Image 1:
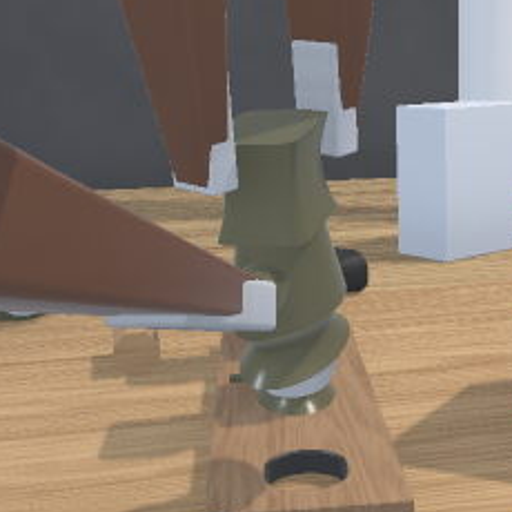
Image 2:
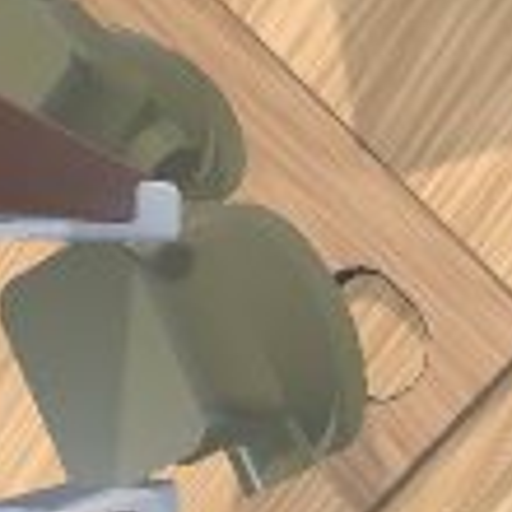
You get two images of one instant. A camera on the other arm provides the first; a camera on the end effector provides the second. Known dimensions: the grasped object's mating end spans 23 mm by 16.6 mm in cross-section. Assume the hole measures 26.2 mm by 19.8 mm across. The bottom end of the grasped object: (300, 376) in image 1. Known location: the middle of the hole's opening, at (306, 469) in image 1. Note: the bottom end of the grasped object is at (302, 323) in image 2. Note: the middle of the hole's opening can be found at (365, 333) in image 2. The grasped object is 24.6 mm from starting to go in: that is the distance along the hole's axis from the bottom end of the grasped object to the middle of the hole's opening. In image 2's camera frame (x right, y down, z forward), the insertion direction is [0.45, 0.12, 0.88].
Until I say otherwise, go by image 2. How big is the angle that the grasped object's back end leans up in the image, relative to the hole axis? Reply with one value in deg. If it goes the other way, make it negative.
-9
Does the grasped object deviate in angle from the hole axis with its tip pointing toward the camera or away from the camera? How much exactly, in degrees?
away, 5°
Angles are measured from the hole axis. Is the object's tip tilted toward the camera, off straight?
No.
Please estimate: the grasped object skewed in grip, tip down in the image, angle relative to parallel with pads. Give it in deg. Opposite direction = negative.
-3
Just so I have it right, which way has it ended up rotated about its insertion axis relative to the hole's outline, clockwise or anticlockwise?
Clockwise
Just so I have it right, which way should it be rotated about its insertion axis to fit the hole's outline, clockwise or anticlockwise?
Anticlockwise
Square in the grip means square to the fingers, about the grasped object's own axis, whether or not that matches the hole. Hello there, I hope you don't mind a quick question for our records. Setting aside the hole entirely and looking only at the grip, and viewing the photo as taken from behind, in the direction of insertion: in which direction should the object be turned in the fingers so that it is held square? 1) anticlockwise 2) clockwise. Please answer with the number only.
2
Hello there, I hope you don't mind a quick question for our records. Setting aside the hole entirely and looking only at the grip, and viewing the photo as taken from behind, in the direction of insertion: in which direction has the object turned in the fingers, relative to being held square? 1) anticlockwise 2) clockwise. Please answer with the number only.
1
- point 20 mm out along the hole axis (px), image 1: (302, 394)
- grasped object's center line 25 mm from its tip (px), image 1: (287, 282)
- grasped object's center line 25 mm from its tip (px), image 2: (234, 337)
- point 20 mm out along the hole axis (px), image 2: (316, 324)
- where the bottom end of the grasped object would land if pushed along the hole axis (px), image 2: (364, 335)
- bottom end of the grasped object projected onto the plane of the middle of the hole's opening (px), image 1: (304, 469)
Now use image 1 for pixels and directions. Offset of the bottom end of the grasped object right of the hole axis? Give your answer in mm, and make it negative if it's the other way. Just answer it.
-0.3
